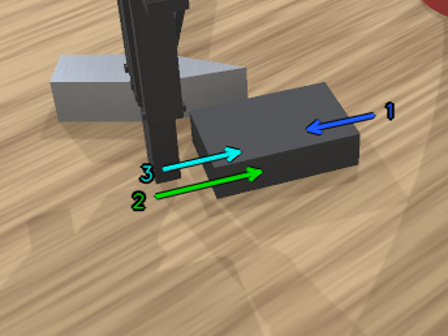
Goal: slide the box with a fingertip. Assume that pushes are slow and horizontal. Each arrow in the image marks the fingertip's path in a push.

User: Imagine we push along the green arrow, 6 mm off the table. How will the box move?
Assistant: It slides, and turns counterclockwise by about 10° (seen from above).

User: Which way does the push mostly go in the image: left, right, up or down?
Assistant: right
